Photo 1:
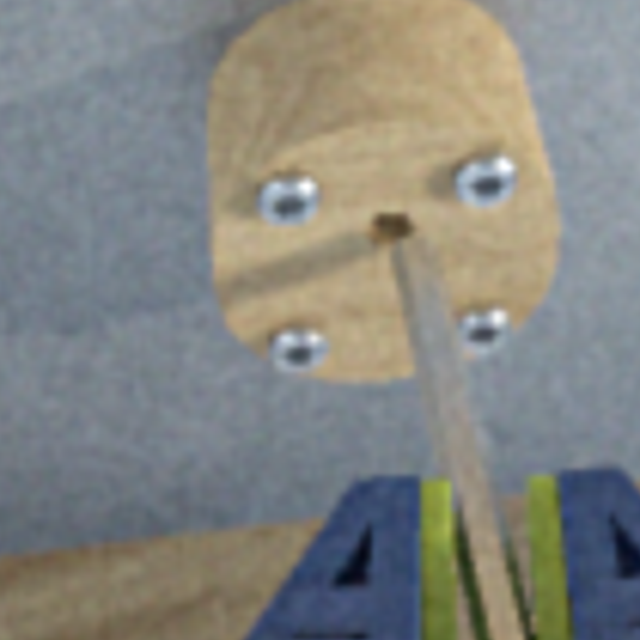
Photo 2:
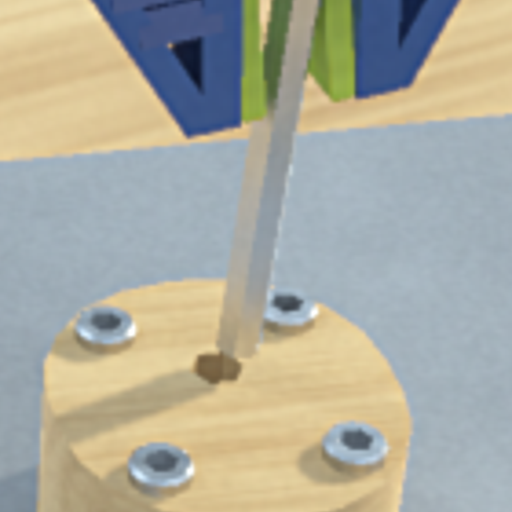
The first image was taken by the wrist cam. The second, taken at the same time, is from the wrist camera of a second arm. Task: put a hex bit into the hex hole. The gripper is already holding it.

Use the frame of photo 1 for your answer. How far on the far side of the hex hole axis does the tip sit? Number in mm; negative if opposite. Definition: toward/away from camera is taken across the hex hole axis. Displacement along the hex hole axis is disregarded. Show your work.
Photo 1: tip at (413, 247), hex hole at (390, 230)
Photo 2: tip at (237, 347), hex hole at (217, 367)
Let g be the gap along the axis, d the offset away from photo 1's camera, and s the offset to the right in photo 1
s ≈ 1.3 mm
In photo 1 it looks 1.4 mm out along the axis: 0.75 g + 0.66 d = 1.4
In photo 2 it looks 1.5 mm out along the axis: 0.79 g - 0.56 d + 0.27 s = 1.5
Solving: g = 1.6 mm, d = 0.3 mm
Answer: 0.3
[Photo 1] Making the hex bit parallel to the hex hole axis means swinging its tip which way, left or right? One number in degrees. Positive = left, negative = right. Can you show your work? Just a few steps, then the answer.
Tip at (413, 247)
20 mm back along its center line: (476, 516)
If it were straight, that would be at (458, 518)
The difference has a component of 17.9 px right
At about 17.22 px/mm, that's 17.9 / 17.22 = 1.0 mm
Its tail end leans asin(1.0 / 20) = 3° that way, so its tip points left
Answer: -3
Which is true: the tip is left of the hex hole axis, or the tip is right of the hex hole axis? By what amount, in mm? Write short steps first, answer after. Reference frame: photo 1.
Tip at (413, 247), hex hole at (390, 230)
Gap along the axis ≈ 1.7 mm
Pushed straight in, it lands at (409, 228)
Its miss has a component of 19.1 px right
Scale that way ≈ 14.47 px/mm
Offset = 19.1 / 14.47 = 1.3 mm
Answer: 1.3 mm right
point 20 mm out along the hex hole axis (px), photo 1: (431, 494)
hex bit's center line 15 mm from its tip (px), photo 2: (267, 168)
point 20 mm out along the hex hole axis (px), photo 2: (240, 128)
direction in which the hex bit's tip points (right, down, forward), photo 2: [-0.05, 0.83, 0.55]
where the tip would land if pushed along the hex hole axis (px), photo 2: (235, 366)
